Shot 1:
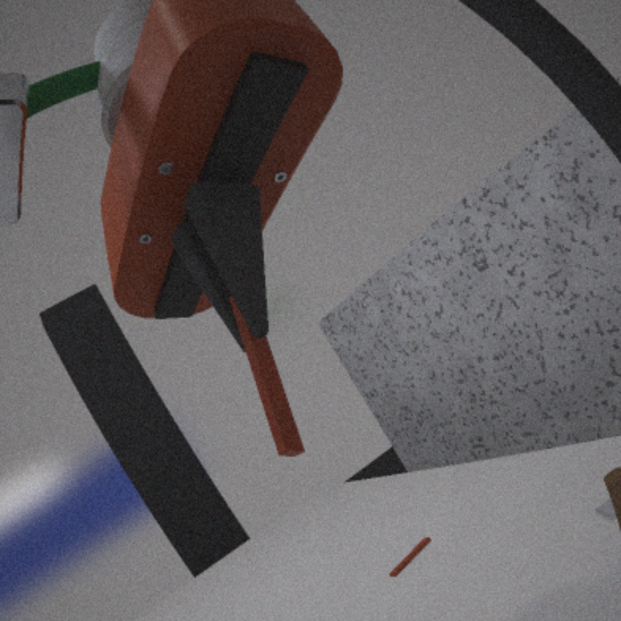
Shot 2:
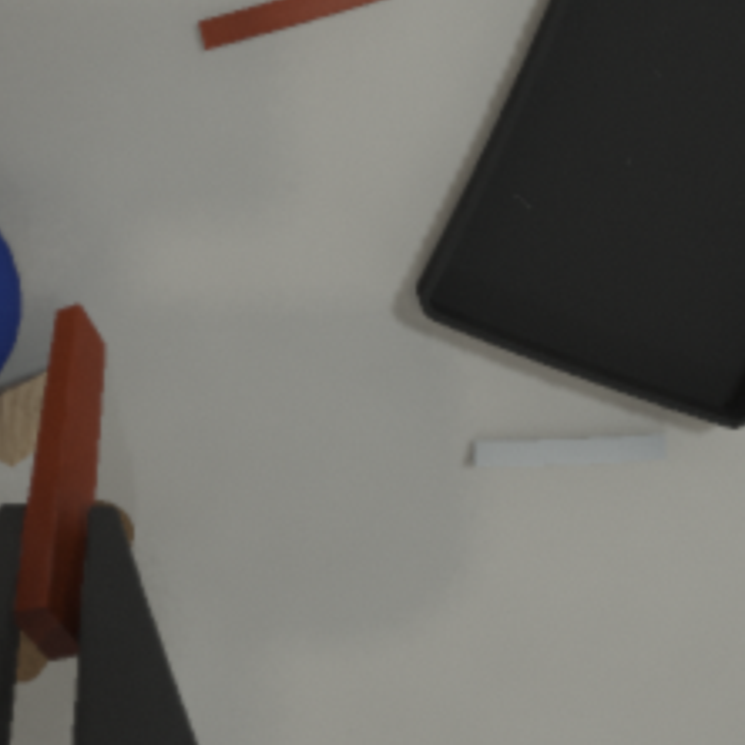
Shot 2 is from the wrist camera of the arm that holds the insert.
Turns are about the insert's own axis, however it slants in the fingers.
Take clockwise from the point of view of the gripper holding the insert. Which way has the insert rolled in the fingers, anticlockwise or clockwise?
Anticlockwise
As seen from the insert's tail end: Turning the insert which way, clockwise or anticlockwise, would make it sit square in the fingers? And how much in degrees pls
Clockwise, 25°
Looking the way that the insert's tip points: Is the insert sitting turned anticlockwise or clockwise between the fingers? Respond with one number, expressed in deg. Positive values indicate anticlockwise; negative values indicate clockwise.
25
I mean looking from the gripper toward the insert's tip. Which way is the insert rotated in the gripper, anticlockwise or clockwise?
Anticlockwise
